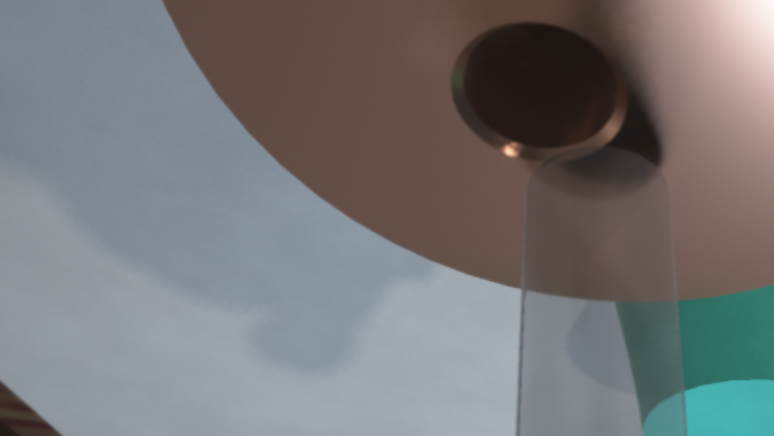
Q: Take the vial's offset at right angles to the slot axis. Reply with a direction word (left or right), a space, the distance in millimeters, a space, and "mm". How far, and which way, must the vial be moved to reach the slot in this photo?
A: left 10.1 mm

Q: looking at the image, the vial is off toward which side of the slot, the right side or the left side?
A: the right side

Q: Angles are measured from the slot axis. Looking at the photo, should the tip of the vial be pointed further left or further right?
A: It should be pointed further right.

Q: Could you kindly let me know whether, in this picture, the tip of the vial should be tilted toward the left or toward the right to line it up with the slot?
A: The tip should be tilted toward the right.

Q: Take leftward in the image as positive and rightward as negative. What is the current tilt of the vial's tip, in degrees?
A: 6°

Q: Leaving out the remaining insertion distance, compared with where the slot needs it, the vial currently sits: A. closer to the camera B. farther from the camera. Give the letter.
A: B
